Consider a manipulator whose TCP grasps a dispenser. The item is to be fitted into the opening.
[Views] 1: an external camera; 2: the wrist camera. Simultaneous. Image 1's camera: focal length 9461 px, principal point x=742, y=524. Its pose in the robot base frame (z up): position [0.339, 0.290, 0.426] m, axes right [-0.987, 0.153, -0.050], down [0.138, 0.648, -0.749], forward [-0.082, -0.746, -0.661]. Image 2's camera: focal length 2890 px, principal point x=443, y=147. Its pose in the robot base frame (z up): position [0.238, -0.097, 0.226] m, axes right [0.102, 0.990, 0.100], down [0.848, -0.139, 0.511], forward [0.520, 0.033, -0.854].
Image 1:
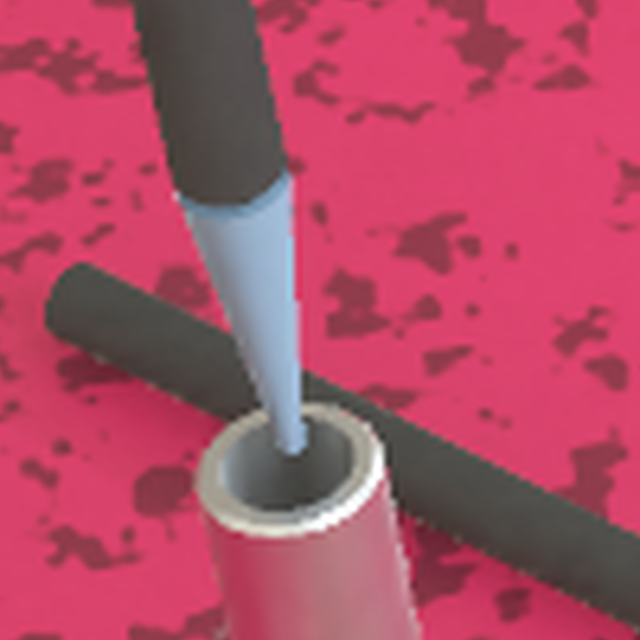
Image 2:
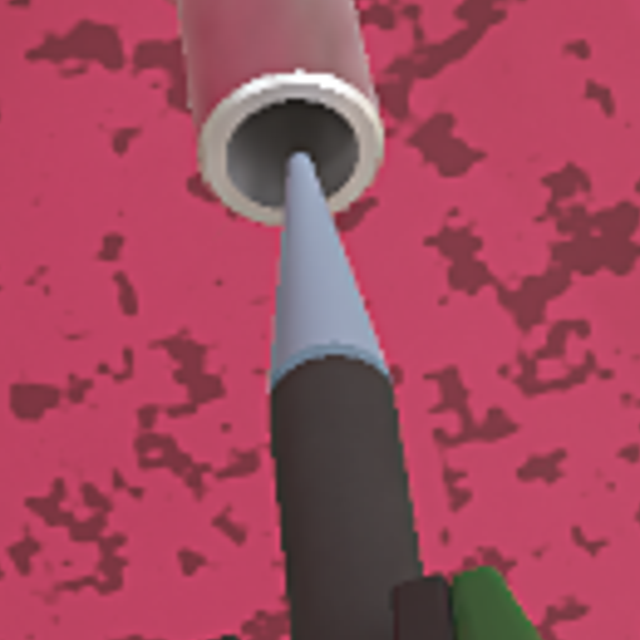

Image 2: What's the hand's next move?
It's lined up and straight, so guide it straight in.
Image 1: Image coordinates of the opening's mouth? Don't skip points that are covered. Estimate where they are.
x=288, y=464
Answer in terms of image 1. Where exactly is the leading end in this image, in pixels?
x=292, y=447
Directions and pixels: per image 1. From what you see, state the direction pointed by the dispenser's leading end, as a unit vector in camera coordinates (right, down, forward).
[0.13, 0.73, 0.67]
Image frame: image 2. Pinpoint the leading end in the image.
x=299, y=162
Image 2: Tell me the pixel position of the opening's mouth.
x=292, y=155
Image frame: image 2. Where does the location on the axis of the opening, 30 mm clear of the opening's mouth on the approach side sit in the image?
x=360, y=521
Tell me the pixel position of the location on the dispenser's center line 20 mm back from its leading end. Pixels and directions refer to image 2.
x=331, y=401
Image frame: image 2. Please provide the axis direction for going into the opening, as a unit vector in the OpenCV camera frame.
[-0.15, -0.57, 0.81]
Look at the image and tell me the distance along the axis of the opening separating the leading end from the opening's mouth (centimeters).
0.14
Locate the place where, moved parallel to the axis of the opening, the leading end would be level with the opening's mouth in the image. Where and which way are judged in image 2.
x=296, y=148
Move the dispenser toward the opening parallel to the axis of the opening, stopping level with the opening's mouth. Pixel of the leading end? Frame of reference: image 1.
x=296, y=465
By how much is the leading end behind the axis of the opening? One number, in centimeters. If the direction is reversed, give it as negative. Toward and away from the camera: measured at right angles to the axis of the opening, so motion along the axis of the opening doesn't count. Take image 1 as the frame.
-0.03
